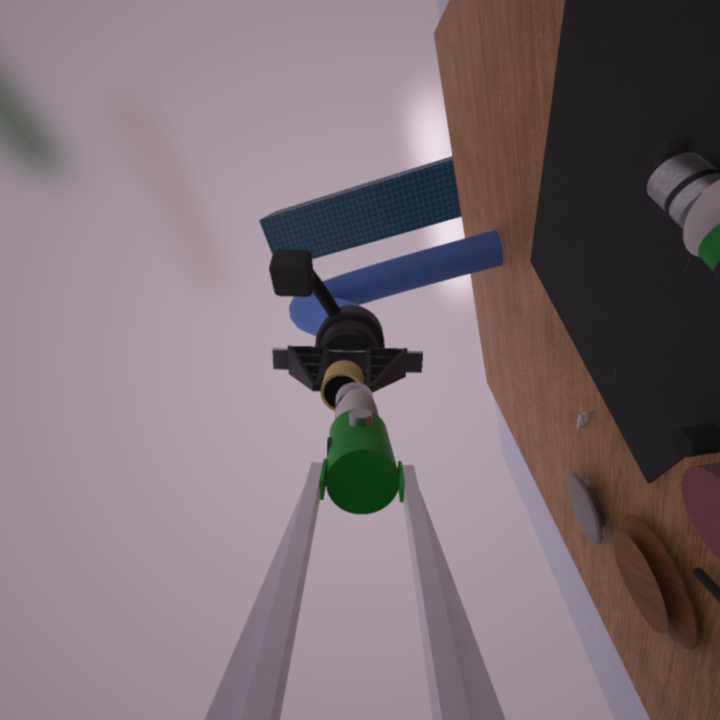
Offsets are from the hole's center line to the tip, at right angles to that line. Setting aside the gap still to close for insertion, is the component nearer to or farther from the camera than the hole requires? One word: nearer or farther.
nearer

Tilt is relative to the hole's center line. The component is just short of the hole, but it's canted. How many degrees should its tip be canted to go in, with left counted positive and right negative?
-4°

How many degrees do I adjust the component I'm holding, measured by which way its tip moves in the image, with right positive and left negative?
4°

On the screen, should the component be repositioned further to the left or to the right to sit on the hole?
It should be repositioned further to the left.

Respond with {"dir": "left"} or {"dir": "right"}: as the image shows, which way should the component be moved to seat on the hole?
{"dir": "left"}

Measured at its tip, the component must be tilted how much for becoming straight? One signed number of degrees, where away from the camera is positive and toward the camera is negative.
-3°
